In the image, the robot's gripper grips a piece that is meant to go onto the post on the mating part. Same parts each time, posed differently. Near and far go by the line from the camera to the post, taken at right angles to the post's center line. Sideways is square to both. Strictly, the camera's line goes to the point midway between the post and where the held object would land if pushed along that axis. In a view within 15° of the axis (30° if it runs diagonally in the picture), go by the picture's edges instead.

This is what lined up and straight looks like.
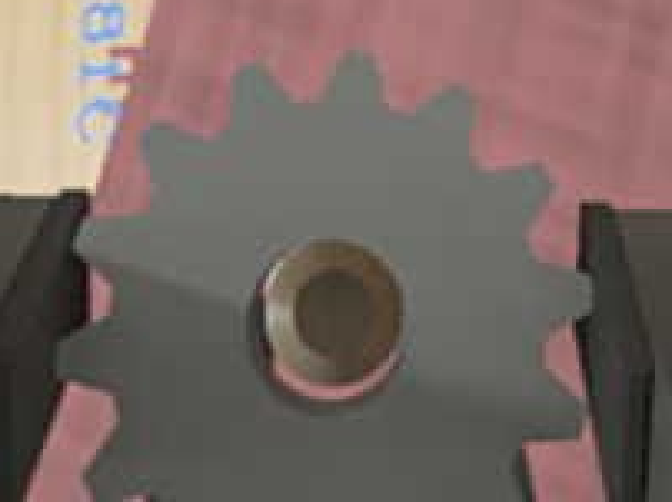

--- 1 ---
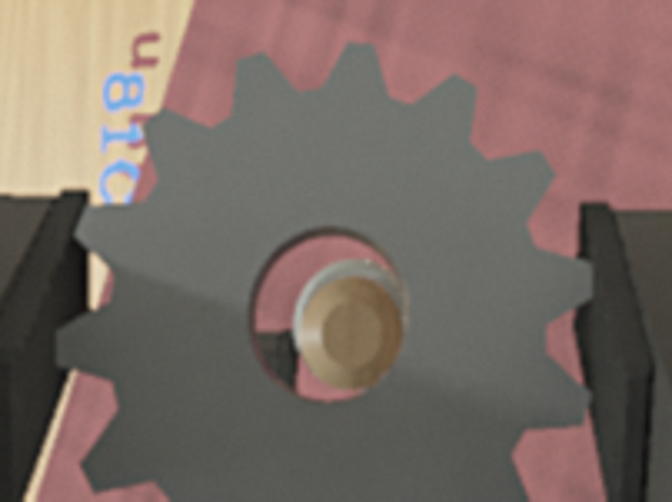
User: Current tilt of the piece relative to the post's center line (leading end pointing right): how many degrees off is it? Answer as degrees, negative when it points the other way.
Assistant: -0.7

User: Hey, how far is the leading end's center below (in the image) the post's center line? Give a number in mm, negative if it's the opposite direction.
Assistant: -2.2

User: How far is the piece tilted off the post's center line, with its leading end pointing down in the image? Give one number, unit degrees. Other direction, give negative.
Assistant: 3.1

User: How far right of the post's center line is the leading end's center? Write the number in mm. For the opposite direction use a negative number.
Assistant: -0.8
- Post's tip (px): (351, 334)
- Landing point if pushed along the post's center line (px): (342, 302)

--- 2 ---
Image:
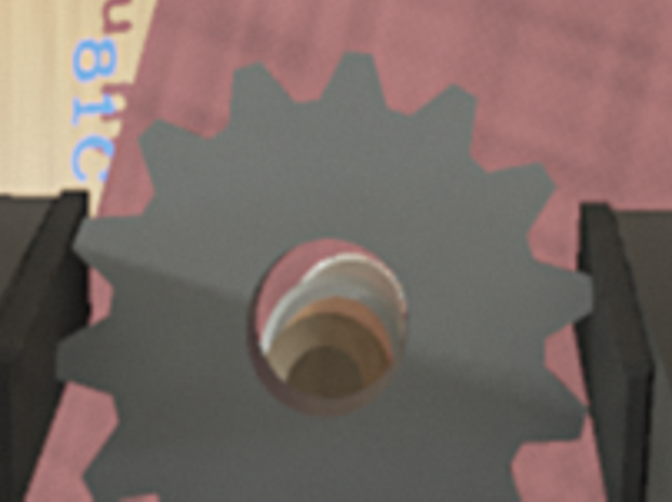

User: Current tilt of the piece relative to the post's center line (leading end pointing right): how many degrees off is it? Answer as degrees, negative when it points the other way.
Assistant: 0.1

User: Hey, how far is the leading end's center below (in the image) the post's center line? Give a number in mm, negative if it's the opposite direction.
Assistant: -4.3

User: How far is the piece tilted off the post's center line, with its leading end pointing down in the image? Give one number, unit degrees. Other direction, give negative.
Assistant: -0.4

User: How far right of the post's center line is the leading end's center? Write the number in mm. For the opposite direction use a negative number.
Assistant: 0.6
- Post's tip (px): (324, 389)
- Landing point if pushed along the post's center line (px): (335, 309)

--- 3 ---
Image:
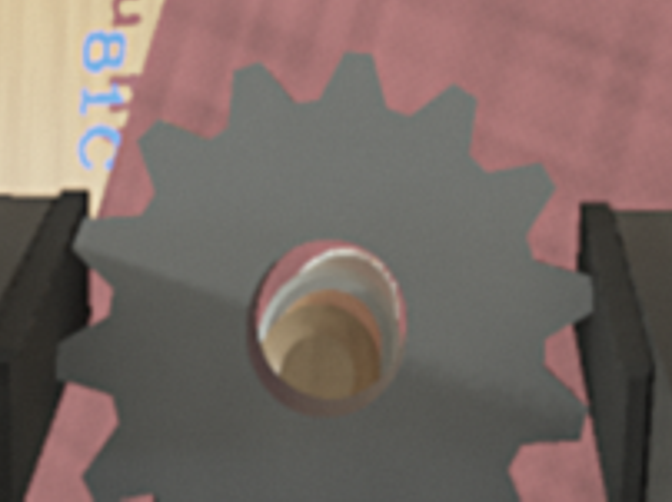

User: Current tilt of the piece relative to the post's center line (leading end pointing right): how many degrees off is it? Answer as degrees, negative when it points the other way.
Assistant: 0.3

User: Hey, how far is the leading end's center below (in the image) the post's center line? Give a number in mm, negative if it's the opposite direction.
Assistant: -4.2

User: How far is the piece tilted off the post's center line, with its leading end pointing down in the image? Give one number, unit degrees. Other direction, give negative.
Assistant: -0.5

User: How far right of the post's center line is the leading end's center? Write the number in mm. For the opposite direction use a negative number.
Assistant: 1.3
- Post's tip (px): (316, 375)
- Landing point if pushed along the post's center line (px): (338, 303)

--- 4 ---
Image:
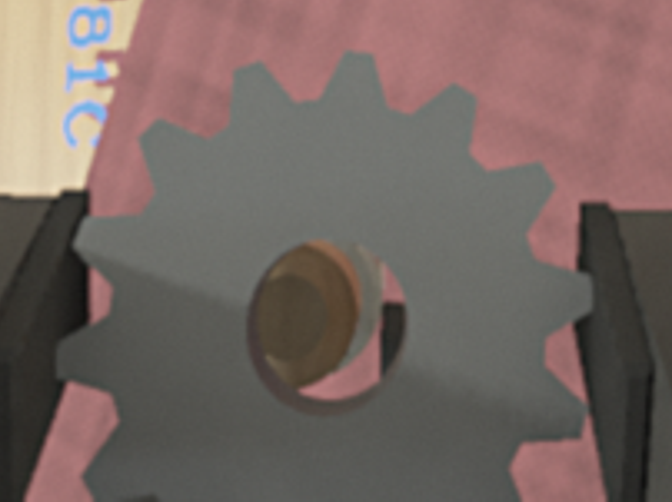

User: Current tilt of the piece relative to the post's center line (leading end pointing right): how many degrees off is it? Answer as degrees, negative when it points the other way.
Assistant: 0.0

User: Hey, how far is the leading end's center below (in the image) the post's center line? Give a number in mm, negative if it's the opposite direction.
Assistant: -0.3

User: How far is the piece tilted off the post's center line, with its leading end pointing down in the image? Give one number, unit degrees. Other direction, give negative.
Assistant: 0.0

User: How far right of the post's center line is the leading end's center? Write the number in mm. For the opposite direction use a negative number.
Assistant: 2.7
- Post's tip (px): (287, 317)
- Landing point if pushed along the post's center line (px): (334, 311)

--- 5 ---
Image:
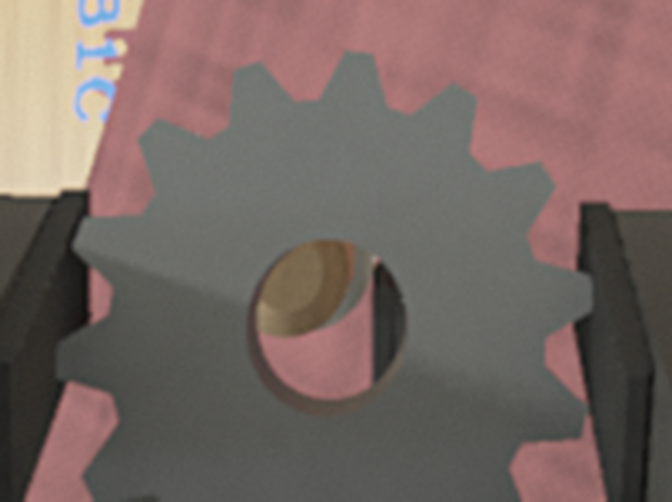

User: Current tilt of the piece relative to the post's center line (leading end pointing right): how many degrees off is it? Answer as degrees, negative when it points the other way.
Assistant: -0.1

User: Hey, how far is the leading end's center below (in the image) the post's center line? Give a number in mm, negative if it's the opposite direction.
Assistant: 1.5

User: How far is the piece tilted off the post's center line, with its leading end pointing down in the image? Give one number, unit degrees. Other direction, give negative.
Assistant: 0.9

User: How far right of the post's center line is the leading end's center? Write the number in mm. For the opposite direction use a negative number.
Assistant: 3.5
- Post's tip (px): (286, 273)
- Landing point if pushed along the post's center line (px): (339, 297)

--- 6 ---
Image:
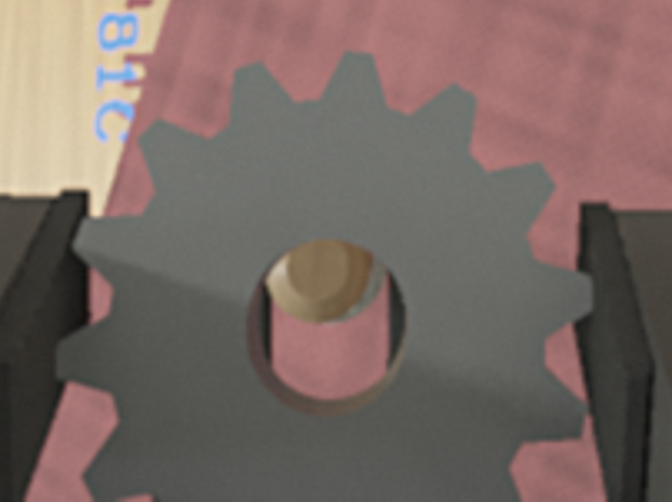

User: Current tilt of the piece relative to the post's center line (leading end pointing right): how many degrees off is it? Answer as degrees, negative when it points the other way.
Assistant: 0.0

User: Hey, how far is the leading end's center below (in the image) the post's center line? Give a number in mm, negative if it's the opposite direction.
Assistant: 1.5

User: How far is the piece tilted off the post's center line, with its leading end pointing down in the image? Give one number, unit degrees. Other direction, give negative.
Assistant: 0.0

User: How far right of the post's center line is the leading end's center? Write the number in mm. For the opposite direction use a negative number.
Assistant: 2.2
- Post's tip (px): (317, 267)
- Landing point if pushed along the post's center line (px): (345, 288)

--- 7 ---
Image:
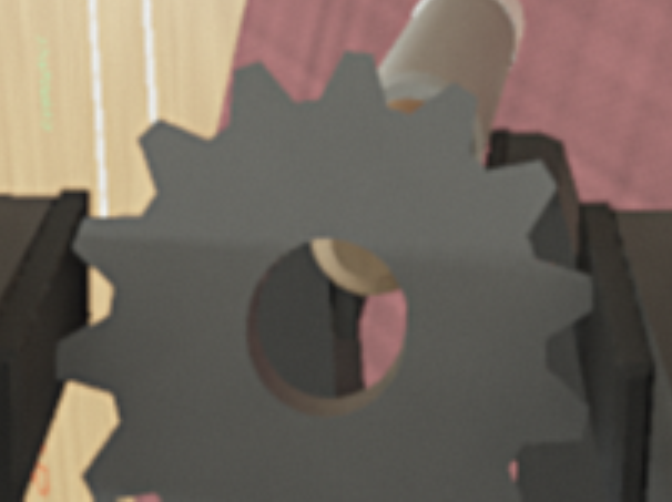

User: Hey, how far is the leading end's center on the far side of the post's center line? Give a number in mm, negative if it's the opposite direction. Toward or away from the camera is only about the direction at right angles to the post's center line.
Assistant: 0.0

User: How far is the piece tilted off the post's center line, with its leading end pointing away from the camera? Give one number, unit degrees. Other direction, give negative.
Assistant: 21.5

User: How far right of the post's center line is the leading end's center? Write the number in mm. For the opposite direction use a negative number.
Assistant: 0.0
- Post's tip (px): (366, 242)
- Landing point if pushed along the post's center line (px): (366, 242)
